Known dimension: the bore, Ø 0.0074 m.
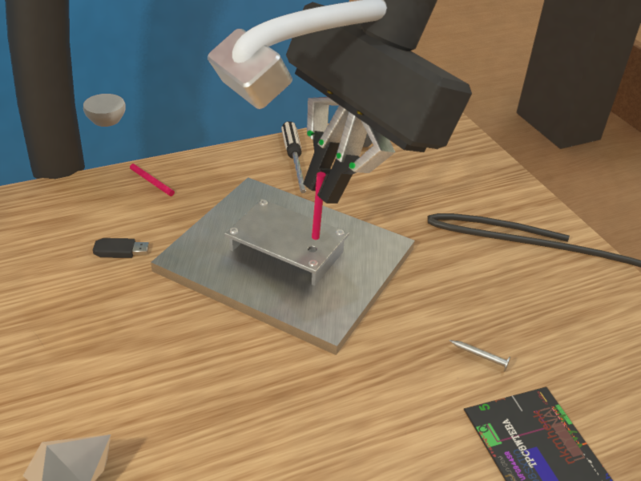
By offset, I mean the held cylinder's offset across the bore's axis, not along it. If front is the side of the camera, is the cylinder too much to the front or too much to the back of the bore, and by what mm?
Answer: Too much to the back, 2.5 mm.

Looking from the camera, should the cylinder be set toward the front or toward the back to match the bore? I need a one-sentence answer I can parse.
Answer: It should be set toward the front.

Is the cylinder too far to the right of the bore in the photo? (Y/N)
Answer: Y

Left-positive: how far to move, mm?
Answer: 2.2 mm

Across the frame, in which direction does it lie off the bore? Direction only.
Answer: right
